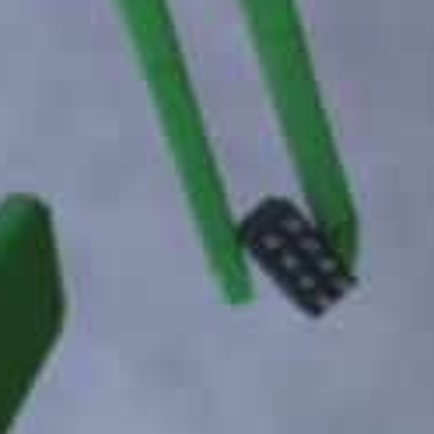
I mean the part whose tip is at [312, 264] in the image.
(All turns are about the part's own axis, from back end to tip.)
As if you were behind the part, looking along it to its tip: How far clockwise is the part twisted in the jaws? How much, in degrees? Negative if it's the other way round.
23.9
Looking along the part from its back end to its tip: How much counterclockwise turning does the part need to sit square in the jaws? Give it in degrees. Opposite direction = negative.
23.9
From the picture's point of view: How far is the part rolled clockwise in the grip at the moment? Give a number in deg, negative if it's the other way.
-23.9
